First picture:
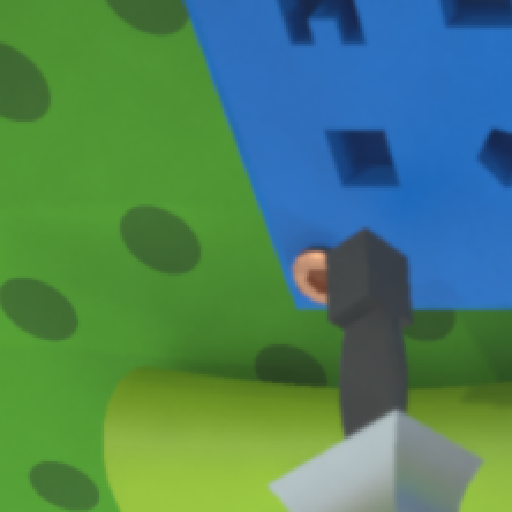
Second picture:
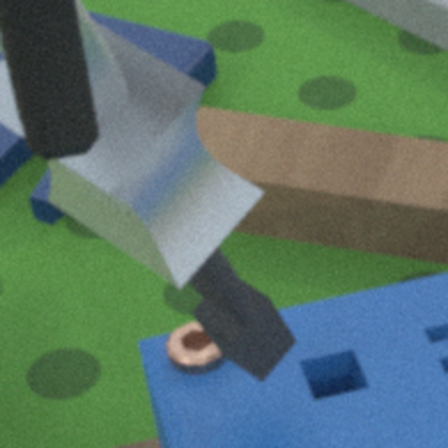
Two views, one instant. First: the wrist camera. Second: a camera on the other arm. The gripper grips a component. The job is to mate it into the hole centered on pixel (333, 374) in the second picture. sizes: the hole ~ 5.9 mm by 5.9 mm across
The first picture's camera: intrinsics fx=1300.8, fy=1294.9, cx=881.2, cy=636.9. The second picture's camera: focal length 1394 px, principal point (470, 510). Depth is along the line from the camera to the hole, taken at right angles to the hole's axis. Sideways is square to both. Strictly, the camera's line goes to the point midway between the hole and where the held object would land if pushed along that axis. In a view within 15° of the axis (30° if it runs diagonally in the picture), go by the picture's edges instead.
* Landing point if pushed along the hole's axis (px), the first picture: (382, 225)
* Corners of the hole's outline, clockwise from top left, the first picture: (323, 129), (384, 129), (400, 186), (341, 186)
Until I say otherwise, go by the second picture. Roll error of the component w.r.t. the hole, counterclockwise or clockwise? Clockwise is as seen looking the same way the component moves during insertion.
Counterclockwise
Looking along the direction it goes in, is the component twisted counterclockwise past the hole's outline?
Yes.
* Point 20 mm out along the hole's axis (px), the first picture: (300, 260)
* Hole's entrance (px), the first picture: (362, 158)
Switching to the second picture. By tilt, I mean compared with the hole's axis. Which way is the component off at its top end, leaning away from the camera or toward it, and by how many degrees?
Toward the camera, 16°
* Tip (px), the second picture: (260, 349)
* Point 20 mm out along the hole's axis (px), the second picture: (324, 221)
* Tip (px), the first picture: (367, 253)
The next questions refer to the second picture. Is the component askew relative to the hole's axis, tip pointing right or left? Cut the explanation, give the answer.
Right
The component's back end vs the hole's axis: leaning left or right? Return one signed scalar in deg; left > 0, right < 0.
+15
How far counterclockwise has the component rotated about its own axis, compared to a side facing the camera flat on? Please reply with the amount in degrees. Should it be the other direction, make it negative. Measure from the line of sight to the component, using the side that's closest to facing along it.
+18
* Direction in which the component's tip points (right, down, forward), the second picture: [0.19, 0.36, 0.91]
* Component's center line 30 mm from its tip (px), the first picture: (378, 501)
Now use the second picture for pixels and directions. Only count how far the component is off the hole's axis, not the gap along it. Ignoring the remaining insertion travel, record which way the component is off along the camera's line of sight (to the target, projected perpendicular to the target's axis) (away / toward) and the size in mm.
Toward, 1.4 mm
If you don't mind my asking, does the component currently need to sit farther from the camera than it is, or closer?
farther
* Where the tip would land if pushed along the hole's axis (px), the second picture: (265, 389)
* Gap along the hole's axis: 5.7 mm
